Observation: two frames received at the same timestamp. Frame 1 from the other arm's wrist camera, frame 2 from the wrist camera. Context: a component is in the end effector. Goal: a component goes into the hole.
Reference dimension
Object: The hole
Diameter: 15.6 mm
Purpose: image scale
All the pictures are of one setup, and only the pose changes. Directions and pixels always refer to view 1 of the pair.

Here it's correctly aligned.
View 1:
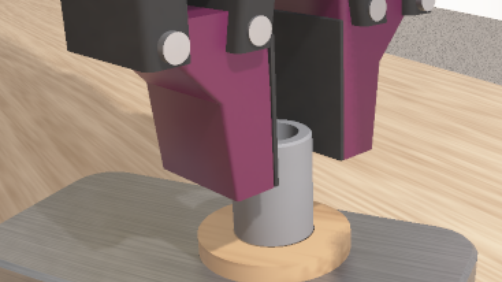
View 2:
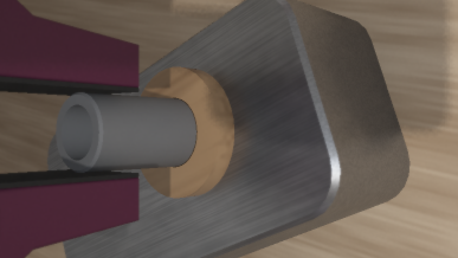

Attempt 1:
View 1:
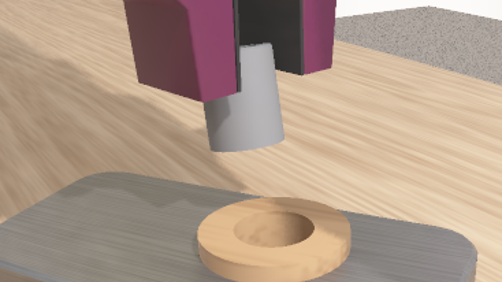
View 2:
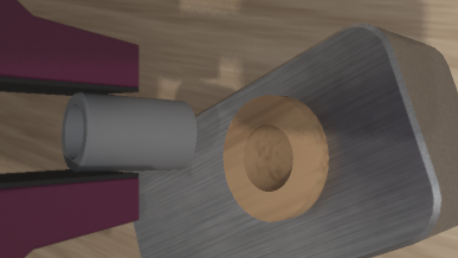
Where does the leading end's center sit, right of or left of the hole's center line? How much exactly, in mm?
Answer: 4.4 mm left

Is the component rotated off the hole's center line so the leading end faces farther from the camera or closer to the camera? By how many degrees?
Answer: 10° closer

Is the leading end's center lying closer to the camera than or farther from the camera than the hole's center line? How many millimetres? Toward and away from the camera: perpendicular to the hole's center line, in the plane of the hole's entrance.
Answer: 13.5 mm farther
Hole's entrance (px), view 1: x=273, y=228
